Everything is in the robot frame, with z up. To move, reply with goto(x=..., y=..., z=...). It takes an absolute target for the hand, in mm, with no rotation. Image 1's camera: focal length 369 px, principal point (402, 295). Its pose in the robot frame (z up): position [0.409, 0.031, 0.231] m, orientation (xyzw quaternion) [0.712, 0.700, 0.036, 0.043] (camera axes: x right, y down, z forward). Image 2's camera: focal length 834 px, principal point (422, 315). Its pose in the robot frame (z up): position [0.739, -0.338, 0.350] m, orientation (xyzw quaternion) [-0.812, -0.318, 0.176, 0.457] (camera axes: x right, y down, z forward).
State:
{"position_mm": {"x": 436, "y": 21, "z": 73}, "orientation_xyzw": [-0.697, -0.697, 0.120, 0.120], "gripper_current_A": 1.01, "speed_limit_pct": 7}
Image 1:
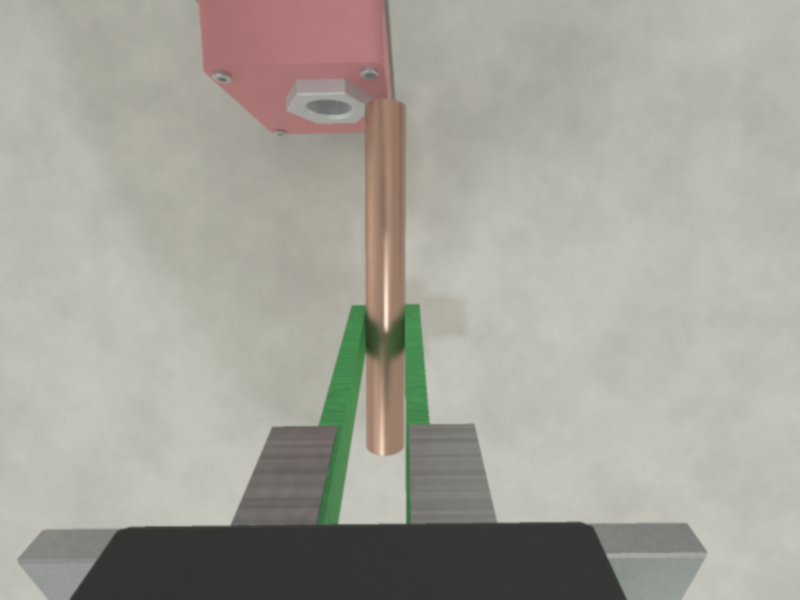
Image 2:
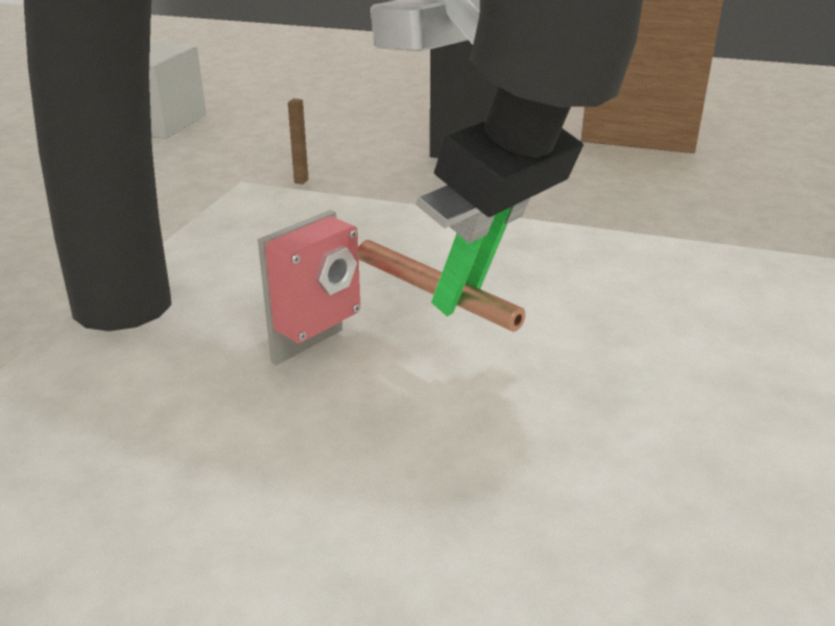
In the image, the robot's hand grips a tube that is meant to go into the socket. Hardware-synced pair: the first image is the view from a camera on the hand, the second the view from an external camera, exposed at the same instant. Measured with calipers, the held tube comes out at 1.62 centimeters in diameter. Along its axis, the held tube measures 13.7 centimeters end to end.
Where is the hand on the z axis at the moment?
73

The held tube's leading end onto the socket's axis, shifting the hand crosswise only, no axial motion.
goto(x=436, y=-2, z=64)
